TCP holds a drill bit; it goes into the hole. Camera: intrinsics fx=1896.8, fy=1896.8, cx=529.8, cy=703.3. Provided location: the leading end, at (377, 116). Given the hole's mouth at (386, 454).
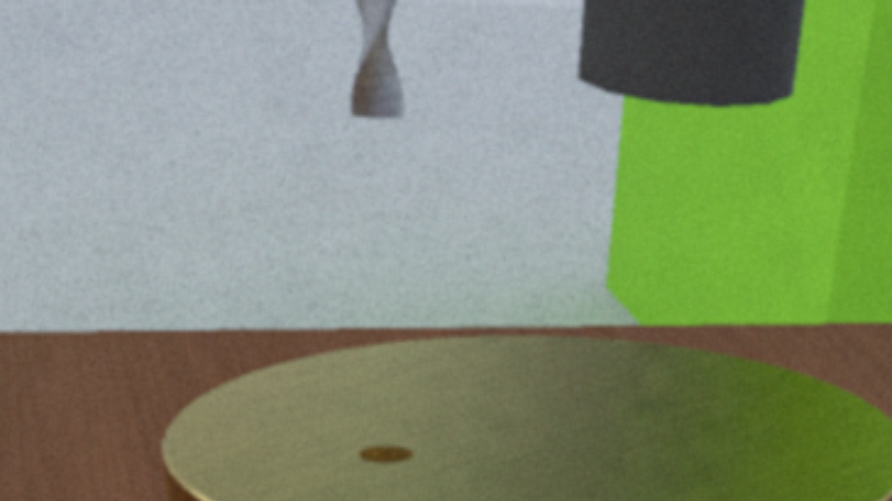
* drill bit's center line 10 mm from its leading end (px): (375, 24)
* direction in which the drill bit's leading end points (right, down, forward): [-0.01, 0.90, 0.44]
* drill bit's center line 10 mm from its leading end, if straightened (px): (375, 24)
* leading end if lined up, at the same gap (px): (379, 114)
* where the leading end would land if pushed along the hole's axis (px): (384, 457)
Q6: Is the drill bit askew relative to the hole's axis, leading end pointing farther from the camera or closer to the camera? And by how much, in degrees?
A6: farther, 1°
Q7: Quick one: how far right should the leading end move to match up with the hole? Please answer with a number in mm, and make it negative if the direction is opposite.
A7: 0
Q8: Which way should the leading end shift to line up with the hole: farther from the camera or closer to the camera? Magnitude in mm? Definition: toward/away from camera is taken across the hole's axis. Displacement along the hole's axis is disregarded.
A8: farther, 1 mm
